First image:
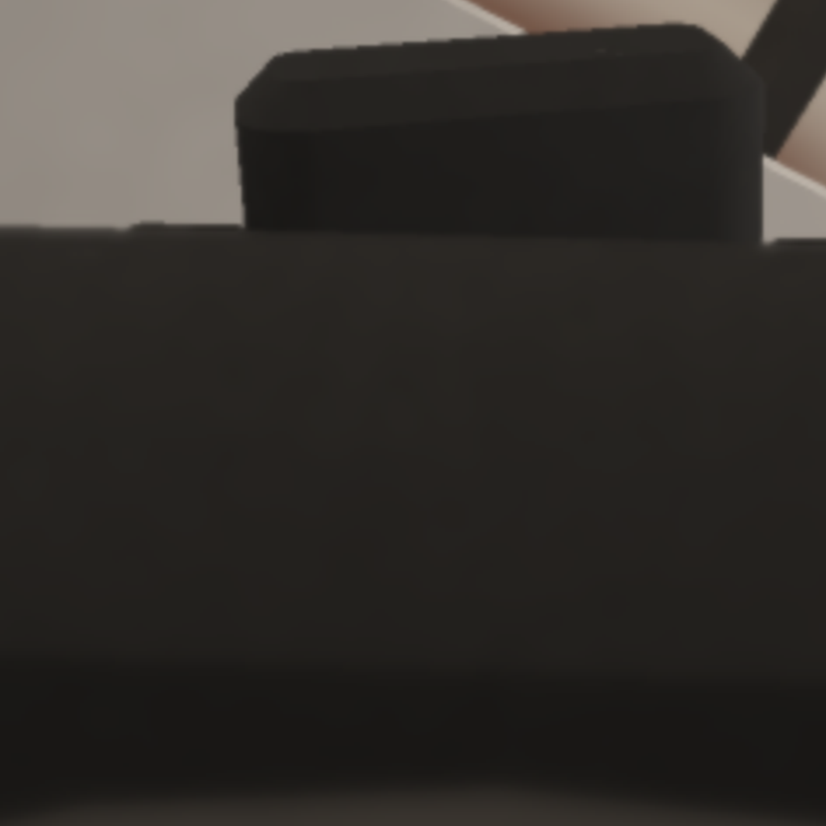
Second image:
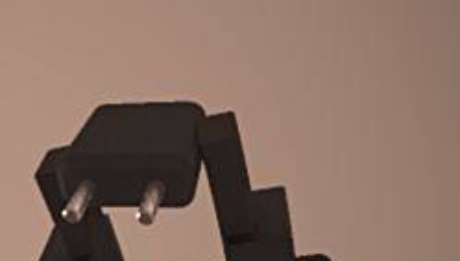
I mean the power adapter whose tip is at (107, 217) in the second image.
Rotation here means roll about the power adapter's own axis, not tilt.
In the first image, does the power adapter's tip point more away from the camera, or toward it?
Away
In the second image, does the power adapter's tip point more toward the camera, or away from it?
Toward
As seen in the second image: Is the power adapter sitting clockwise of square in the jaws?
Yes
